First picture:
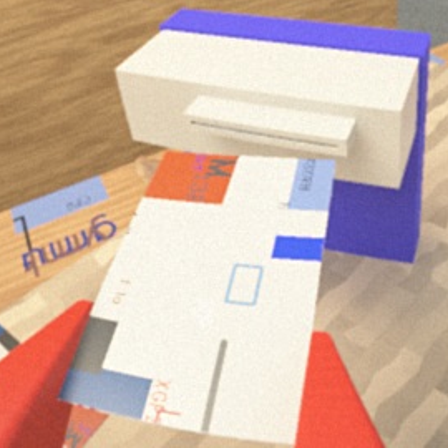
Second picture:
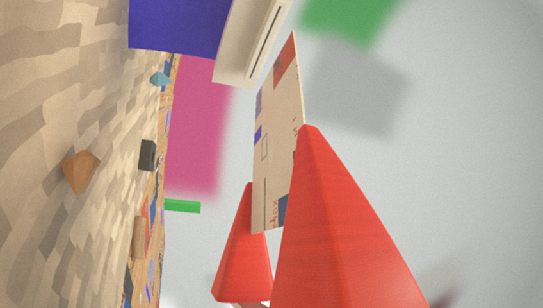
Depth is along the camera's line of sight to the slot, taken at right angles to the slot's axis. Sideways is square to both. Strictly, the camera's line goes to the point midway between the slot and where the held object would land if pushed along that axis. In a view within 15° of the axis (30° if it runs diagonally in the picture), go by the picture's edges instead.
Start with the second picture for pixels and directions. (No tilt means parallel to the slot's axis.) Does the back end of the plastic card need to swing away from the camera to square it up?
No

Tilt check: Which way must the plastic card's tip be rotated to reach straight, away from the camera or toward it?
The tip must be rotated 7.5° away from the camera.

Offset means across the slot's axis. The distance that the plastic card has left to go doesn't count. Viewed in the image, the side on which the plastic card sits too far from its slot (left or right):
Right

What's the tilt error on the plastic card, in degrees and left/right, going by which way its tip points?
7.6° right

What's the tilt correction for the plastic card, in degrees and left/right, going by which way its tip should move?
7.6° left

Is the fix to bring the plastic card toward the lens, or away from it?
Toward the lens, 6.0 mm.

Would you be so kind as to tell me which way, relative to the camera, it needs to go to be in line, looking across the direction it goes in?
Toward the camera

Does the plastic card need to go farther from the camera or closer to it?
Closer to the camera, by 6.0 mm.
